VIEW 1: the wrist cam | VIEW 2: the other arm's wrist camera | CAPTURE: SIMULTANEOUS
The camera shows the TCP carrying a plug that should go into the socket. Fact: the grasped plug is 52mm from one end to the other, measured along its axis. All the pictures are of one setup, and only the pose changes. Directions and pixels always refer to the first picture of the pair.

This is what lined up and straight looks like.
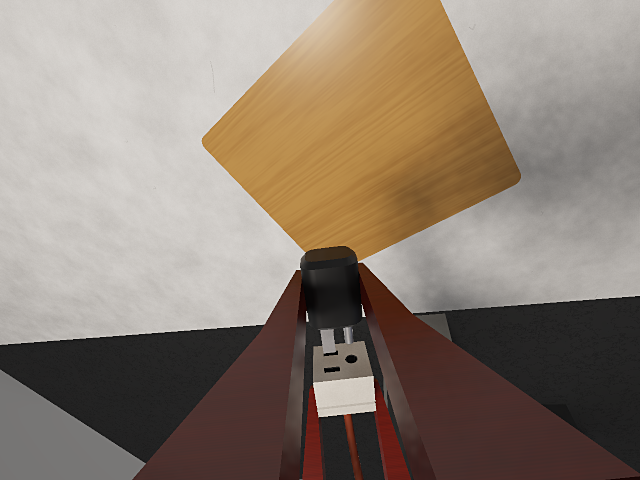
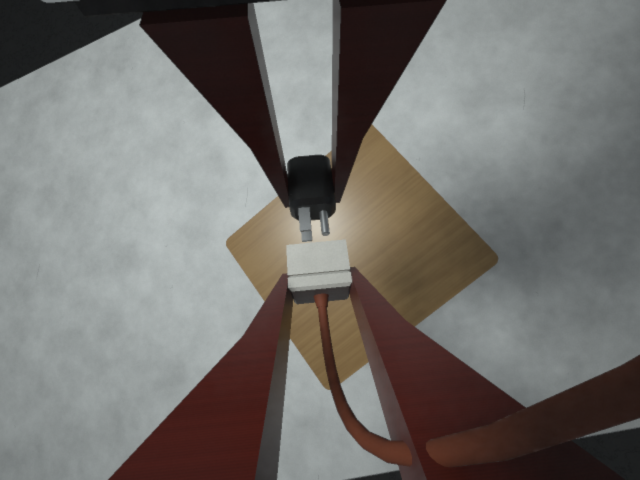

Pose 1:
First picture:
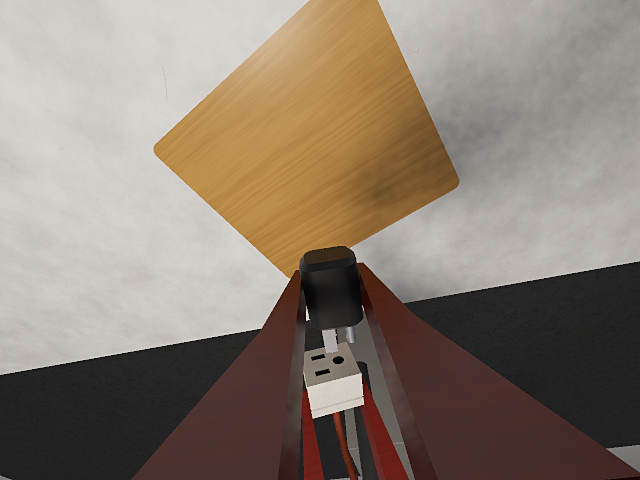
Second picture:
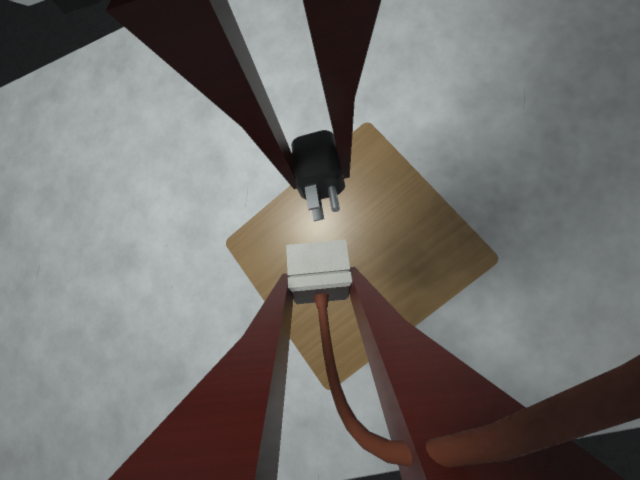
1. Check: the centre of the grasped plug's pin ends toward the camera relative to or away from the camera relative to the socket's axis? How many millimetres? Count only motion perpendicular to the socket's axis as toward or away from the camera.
8.3 mm toward
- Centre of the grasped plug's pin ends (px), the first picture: (340,342)
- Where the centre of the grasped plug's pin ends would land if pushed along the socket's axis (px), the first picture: (344,371)
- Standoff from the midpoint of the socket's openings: 19.5 mm
